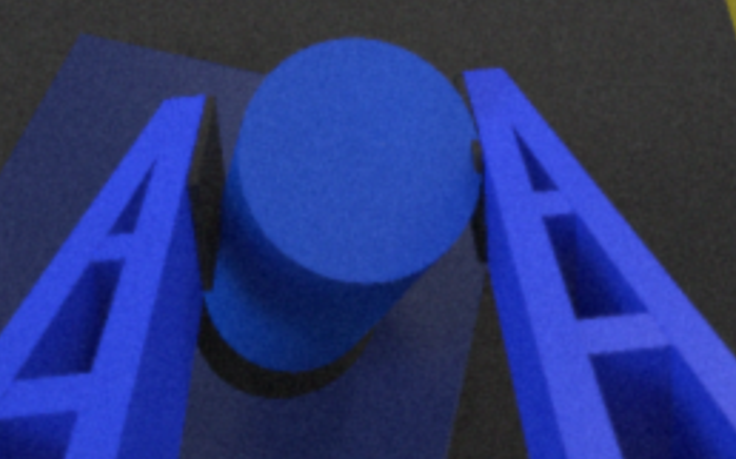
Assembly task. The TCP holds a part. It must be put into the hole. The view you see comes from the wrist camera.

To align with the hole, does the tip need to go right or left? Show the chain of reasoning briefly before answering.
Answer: Tip at (294, 271), hole at (286, 295)
Gap along the axis ≈ 8.7 mm
Pushed straight in, it lands at (300, 297)
Its miss has a component of 13.6 px right
Scale that way ≈ 7.48 px/mm
Offset = 13.6 / 7.48 = 1.8 mm
Final answer: Left

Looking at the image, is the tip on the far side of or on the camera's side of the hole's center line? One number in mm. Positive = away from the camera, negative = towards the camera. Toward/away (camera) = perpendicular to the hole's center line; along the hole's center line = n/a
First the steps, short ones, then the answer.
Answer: Tip at (294, 271), hole at (286, 295)
Gap along the axis ≈ 8.7 mm
Pushed straight in, it lands at (300, 297)
Its miss has a component of 6.3 px towards the camera
Scale that way ≈ 7.23 px/mm
Offset = 6.3 / 7.23 = 0.9 mm
Final answer: -0.9

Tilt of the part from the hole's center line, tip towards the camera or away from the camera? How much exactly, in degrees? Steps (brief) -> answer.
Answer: Tip at (294, 271)
30 mm back along its center line: (333, 203)
If it were straight, that would be at (268, 162)
The difference has a component of 54.0 px towards the camera
At about 8.45 px/mm, that's 54.0 / 8.45 = 6.4 mm
Its rear end leans asin(6.4 / 30) = 12° that way, so its tip points away from the camera
Final answer: Away, 12 degrees

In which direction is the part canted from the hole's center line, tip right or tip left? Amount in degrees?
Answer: Left, 11 degrees
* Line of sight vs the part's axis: 15 degrees
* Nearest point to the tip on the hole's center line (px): (279, 270)
